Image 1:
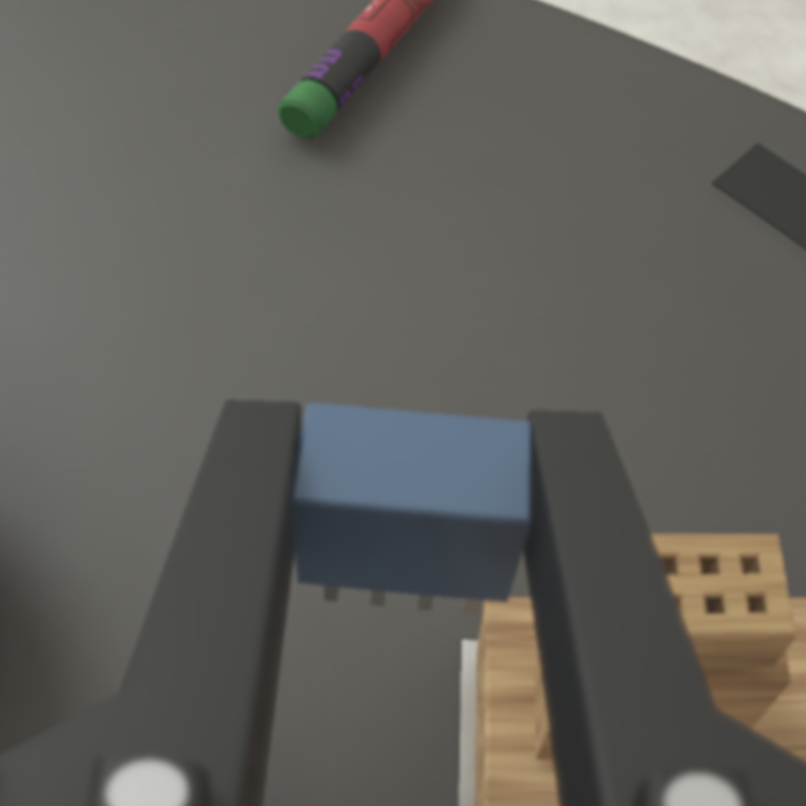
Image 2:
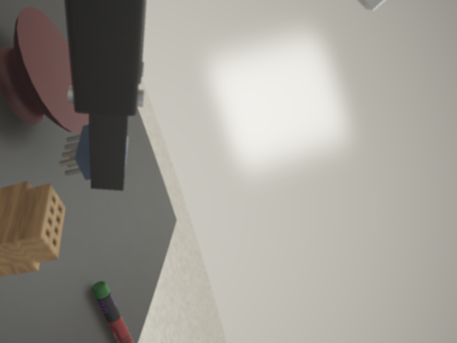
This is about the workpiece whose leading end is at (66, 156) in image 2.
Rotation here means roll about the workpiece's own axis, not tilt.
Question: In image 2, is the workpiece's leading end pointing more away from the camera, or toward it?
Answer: Away
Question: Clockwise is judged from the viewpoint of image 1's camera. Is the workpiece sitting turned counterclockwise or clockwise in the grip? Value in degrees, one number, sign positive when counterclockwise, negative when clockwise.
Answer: -3.9
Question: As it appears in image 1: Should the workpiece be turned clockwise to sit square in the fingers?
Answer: No
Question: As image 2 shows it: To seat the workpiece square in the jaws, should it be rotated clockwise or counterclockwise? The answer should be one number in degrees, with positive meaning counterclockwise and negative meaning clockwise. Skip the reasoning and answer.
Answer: 3.9
